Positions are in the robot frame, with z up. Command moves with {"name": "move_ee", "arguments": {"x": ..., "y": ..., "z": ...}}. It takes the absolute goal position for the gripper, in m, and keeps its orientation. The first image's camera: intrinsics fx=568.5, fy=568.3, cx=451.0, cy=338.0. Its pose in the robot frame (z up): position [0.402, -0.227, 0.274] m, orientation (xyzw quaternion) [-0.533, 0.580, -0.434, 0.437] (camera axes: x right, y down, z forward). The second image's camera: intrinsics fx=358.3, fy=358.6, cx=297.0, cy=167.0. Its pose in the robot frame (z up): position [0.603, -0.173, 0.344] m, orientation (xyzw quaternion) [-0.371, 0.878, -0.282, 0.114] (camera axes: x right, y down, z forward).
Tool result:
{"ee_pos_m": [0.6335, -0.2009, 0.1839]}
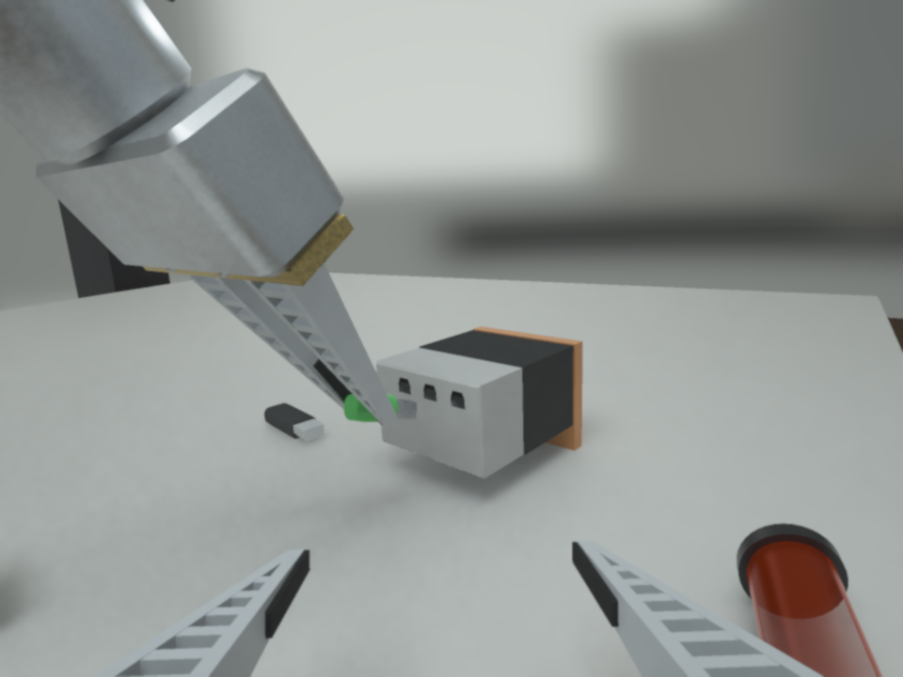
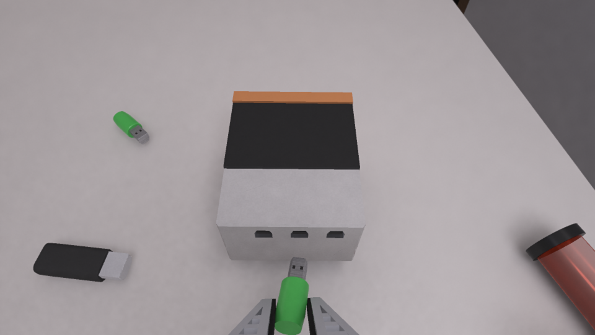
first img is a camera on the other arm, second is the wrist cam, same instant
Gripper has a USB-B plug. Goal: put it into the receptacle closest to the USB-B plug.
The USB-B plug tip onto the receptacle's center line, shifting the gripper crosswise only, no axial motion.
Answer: {"name": "move_ee", "arguments": {"x": 0.6334, "y": -0.2010, "z": 0.1883}}
